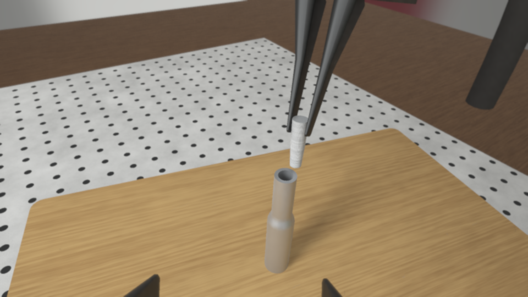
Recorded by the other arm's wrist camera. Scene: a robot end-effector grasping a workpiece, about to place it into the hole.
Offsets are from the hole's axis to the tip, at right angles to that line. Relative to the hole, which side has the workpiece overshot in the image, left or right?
Right

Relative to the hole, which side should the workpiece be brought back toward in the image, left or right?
Left

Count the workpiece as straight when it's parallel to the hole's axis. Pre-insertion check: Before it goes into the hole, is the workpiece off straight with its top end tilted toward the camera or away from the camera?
Its top end is tilted 6° away from the camera.

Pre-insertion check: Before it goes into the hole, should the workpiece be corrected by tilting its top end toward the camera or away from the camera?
Its top end should be tilted 6° toward the camera.

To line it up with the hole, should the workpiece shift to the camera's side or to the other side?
the camera's side

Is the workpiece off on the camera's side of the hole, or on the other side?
the other side
